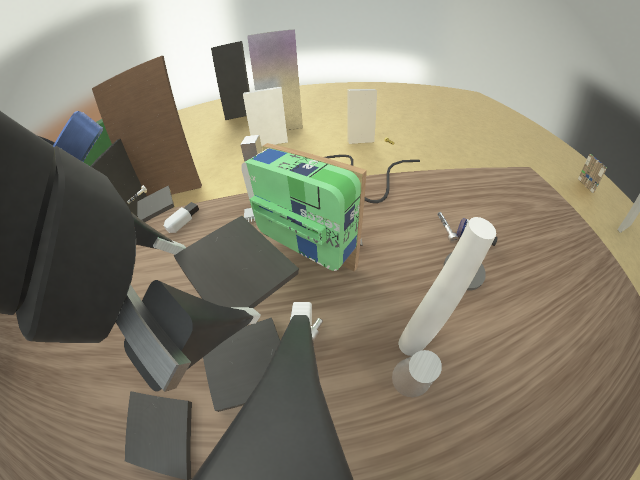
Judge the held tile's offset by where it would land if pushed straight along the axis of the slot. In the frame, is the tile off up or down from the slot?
down
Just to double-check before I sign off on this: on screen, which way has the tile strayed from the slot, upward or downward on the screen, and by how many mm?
Downward, 5.4 mm
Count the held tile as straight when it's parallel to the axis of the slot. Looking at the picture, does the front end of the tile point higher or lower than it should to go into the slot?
lower
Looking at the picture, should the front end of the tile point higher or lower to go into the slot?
higher
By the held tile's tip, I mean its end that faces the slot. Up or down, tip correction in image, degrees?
Up 9°
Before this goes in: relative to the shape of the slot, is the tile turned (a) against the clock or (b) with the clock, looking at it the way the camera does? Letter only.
b
